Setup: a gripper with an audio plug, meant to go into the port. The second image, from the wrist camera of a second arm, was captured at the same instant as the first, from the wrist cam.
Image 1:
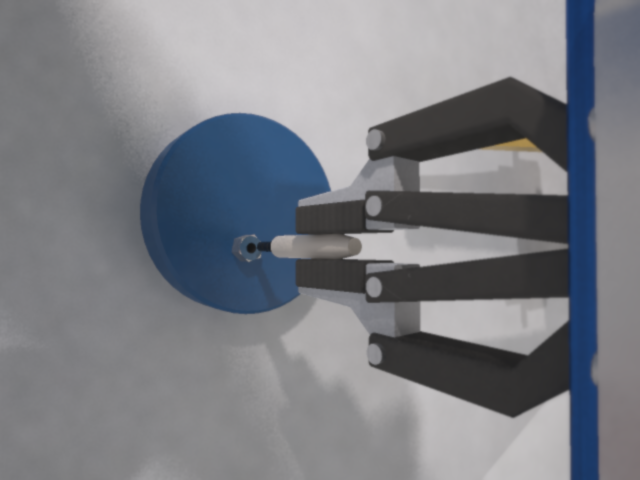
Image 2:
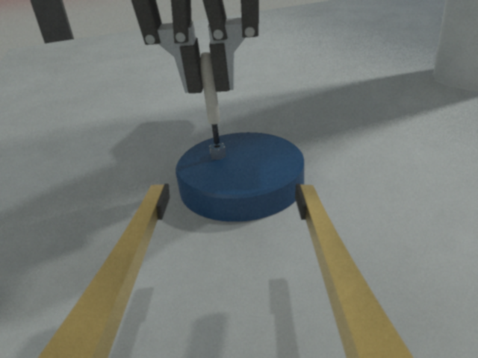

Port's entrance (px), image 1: (251, 248)
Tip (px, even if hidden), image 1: (260, 246)
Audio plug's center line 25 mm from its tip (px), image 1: (298, 246)
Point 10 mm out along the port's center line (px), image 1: (264, 248)
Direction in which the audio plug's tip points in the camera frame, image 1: [-0.57, 0.01, 0.82]
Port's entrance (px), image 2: (217, 146)
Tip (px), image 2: (216, 143)
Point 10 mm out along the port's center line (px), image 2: (215, 131)
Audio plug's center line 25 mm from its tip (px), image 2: (211, 103)
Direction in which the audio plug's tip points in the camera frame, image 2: [0.08, 0.84, 0.53]
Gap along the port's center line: 3.0 mm
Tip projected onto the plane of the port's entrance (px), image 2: (217, 148)
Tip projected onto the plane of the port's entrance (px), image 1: (256, 246)

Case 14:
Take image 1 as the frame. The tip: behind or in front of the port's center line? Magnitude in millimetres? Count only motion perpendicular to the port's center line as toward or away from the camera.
Behind, 2.1 mm

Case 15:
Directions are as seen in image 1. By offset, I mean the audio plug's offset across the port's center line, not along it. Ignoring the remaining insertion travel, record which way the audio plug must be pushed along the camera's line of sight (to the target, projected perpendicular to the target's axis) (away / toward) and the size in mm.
Toward, 2.1 mm

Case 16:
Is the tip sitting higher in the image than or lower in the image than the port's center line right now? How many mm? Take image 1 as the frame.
Higher, 0.5 mm

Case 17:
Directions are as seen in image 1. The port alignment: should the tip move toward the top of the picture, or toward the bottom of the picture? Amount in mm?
Down, 0.5 mm
